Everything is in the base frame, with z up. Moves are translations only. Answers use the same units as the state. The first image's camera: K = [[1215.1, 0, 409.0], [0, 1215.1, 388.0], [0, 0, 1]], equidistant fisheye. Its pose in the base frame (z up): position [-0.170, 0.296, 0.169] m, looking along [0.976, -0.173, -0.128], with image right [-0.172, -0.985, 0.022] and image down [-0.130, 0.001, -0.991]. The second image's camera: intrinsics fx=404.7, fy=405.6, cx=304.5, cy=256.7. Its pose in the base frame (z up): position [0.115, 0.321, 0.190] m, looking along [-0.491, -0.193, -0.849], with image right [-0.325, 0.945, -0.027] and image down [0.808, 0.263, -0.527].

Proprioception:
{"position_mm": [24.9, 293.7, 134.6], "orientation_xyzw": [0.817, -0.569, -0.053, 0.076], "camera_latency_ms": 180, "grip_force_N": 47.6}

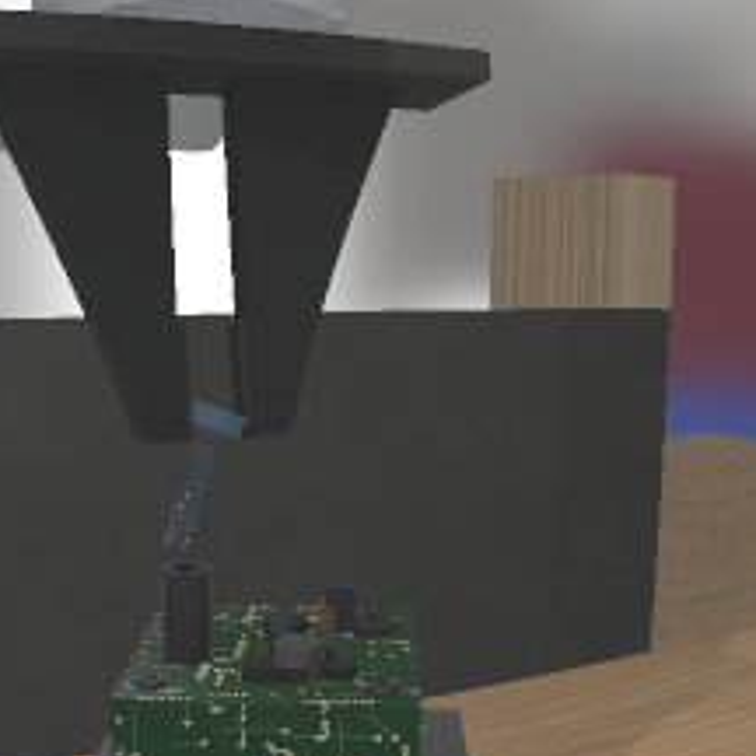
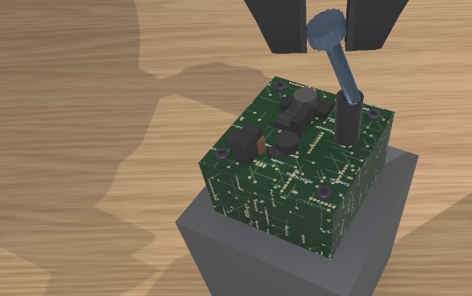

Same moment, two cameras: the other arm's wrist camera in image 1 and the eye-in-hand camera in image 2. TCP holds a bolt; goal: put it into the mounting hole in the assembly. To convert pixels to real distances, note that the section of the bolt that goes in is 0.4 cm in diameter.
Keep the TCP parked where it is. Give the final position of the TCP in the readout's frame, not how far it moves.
[24.9, 293.7, 134.6]
